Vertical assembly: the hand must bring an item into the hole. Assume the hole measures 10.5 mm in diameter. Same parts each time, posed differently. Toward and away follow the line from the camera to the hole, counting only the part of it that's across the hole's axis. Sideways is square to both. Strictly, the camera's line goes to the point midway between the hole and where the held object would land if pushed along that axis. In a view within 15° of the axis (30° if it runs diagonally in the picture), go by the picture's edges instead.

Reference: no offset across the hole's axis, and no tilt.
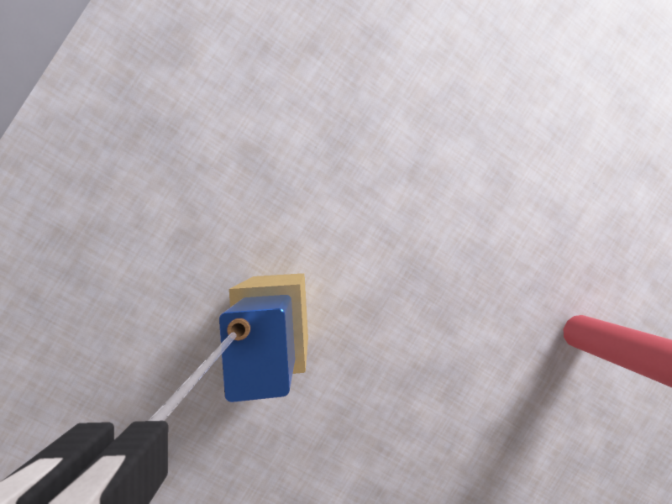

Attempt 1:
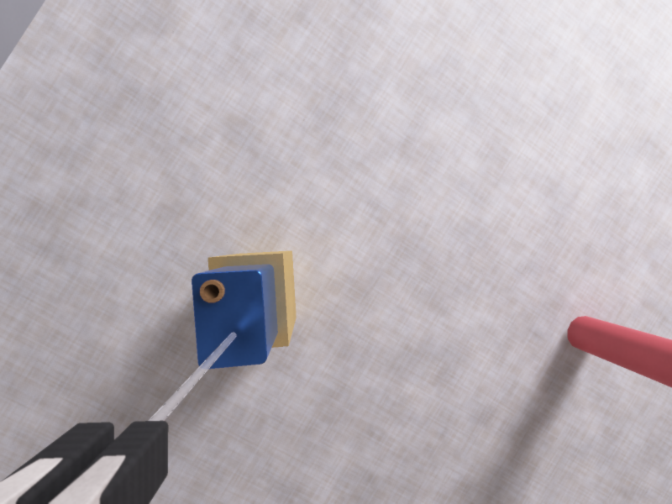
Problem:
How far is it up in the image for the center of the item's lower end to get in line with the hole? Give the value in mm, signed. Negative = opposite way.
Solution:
+31
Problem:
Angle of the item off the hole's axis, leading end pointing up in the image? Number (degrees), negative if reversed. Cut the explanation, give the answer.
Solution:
0
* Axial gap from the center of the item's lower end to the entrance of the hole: 3 mm

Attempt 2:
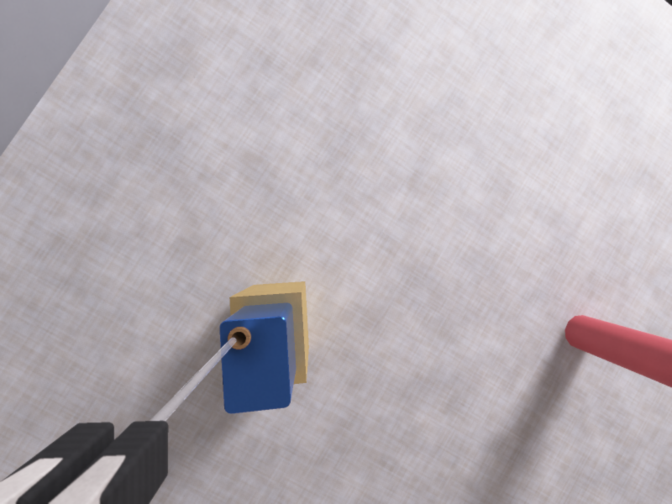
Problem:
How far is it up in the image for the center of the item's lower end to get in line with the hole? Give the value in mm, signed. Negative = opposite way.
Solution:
-1
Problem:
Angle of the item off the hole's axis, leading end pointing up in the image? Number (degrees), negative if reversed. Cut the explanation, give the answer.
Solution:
0
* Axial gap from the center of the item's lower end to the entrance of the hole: 8 mm

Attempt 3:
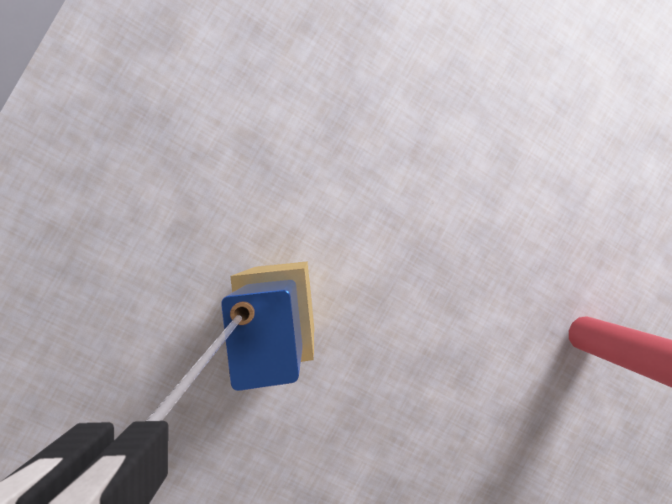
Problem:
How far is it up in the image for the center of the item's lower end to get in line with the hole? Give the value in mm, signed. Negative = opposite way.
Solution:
+3
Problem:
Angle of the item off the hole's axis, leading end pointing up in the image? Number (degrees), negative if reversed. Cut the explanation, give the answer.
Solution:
+7
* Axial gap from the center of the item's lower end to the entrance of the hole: 1 mm

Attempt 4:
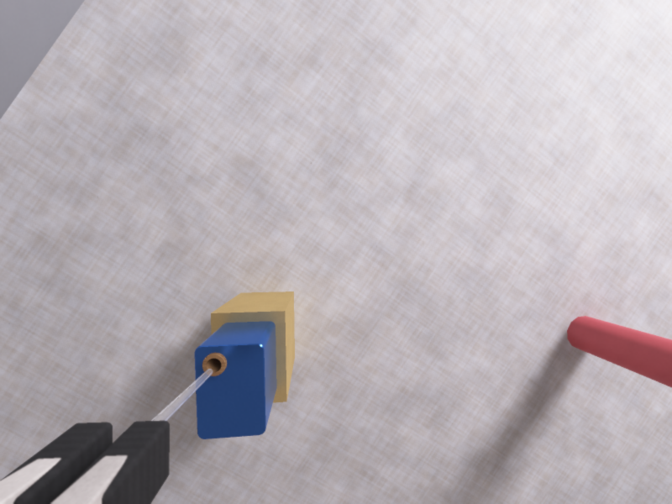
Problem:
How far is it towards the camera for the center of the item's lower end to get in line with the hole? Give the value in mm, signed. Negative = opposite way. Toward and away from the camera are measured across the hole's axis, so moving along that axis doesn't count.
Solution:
+1
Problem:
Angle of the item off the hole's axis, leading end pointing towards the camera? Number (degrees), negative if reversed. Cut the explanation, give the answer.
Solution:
-16
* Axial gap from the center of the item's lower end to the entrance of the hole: 7 mm

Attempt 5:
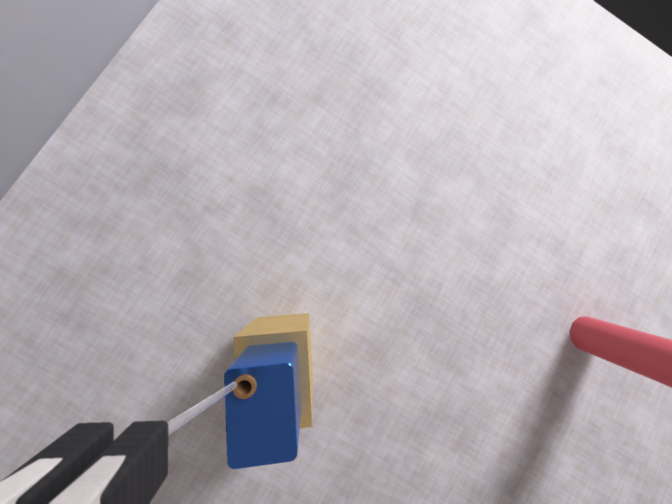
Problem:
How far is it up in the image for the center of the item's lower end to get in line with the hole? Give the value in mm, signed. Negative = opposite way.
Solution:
-5
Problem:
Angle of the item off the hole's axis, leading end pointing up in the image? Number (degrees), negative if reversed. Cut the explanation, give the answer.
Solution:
-14
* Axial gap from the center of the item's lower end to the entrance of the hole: 6 mm

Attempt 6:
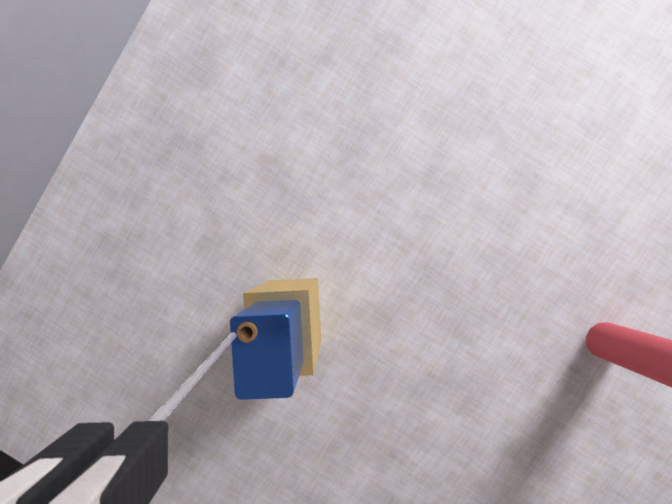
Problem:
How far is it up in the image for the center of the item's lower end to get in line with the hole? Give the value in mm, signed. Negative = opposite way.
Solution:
-7
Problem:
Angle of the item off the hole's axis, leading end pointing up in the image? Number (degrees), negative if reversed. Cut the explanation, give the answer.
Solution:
0
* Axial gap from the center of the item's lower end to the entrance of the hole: 24 mm

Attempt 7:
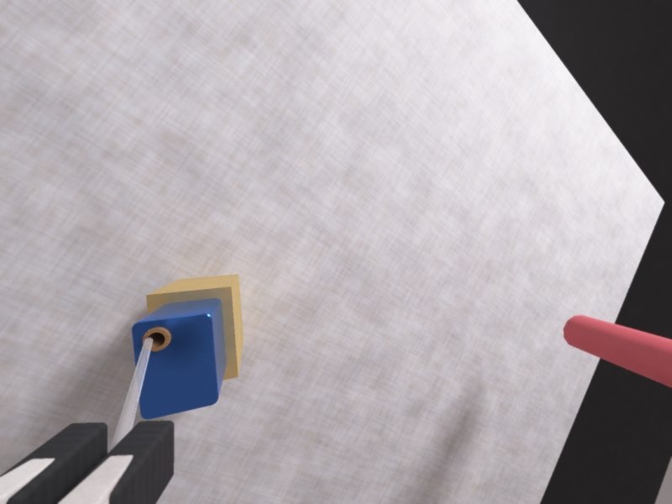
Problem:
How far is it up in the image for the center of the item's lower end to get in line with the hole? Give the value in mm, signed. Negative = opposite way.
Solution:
-4
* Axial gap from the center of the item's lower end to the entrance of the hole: 11 mm
